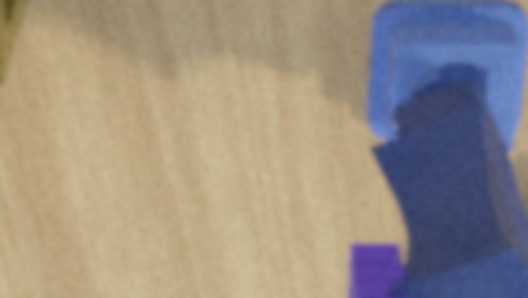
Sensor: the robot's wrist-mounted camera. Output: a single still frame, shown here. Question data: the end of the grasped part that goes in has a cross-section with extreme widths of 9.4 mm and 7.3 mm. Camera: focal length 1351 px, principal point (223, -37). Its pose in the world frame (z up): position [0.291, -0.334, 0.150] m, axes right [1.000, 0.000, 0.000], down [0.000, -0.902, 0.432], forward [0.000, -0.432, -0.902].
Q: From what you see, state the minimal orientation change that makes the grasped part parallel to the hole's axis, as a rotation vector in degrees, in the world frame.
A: [0, 2, 0]
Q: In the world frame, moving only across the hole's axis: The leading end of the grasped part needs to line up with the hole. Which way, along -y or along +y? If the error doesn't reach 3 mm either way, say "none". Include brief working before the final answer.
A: Move right ≈ 1.5 mm, along [0.95, 0.30, 0.00]
Move to the far side ≈ 0.5 mm, along [0.30, -0.95, 0.00]
y: 1.5 × 0.3 + 0.5 × -0.95 = 0.0 mm
So: none
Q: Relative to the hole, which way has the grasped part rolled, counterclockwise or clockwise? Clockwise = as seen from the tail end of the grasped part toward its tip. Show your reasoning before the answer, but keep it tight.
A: Across its tip, its midline runs from (418, 120) to (472, 100)
Matched to the hole, that would run from (416, 110) to (474, 111)
So it's rolled about 25° counterclockwise
So: counterclockwise
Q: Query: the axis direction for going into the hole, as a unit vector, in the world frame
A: [0.00, 0.00, -1.00]
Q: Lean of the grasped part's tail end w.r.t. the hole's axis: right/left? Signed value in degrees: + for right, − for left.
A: -2
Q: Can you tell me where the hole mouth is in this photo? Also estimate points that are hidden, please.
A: (456, 102)
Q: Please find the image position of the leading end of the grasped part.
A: (445, 110)
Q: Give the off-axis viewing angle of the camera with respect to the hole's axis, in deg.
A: 33
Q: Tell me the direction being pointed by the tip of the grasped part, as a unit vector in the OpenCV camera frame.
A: [0.03, -0.43, 0.90]
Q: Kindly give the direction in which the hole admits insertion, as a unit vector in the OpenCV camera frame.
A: [0.00, -0.43, 0.90]
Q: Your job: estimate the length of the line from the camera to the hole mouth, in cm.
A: 16.7 cm
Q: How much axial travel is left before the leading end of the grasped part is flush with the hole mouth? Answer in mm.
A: 1.9 mm
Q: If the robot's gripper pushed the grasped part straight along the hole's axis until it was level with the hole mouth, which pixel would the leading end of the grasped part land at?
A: (443, 102)
